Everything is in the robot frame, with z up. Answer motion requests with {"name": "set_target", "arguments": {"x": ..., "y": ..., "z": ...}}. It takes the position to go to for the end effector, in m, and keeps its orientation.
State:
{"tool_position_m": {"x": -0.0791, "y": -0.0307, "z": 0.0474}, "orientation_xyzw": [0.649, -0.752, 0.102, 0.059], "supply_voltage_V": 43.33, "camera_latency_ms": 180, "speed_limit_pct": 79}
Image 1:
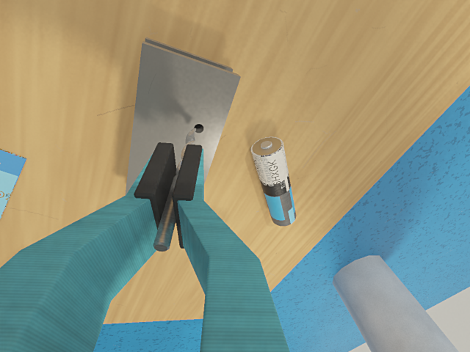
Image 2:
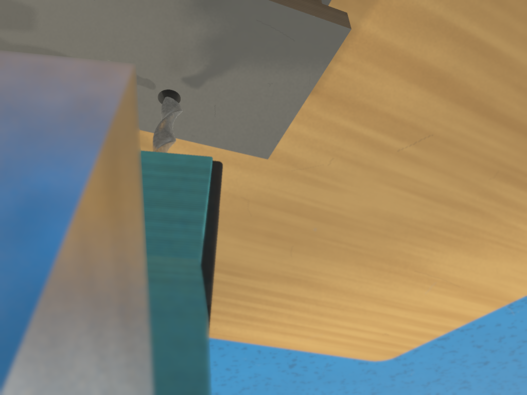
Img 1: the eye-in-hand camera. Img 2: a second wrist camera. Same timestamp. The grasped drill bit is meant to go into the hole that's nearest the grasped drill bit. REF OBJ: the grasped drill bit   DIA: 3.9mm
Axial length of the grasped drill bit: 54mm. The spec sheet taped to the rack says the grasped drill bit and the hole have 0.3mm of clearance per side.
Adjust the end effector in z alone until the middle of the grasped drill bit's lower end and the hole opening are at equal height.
{"name": "set_target", "arguments": {"x": -0.0791, "y": -0.0307, "z": 0.0427}}
